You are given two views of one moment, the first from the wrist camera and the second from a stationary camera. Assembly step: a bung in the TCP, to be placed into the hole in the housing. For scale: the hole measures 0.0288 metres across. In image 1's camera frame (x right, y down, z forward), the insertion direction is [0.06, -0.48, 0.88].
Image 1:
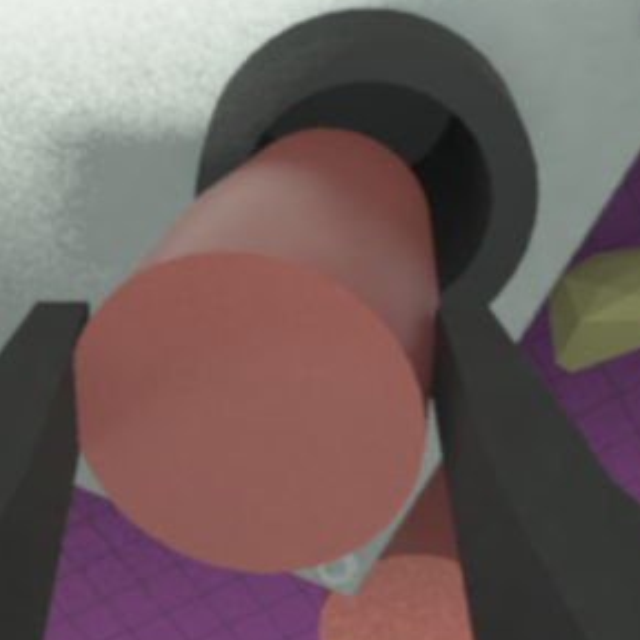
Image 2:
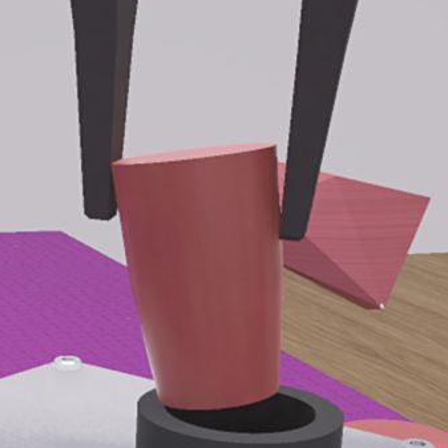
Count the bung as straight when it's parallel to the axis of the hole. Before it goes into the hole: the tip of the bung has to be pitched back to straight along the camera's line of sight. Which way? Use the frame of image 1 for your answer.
Toward the lens
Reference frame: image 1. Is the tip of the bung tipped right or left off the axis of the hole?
Right
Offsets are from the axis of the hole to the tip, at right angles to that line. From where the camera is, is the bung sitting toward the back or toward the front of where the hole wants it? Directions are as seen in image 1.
back
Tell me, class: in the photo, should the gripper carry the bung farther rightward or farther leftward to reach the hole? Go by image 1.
It should carry it farther rightward.
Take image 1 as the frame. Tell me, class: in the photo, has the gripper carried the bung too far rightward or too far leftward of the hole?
It has carried it too far leftward.
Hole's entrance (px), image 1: [364, 205]
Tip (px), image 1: [328, 226]
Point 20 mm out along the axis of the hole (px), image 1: [370, 279]
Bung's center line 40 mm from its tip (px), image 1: [254, 392]
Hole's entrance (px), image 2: [239, 408]
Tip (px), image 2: [218, 392]
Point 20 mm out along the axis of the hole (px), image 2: [246, 306]
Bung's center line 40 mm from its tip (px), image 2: [196, 181]
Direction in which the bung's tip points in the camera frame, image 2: [0.12, 0.97, 0.19]
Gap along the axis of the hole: 3.2 mm
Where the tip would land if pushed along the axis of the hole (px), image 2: [217, 408]
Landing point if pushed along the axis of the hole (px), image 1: [328, 215]
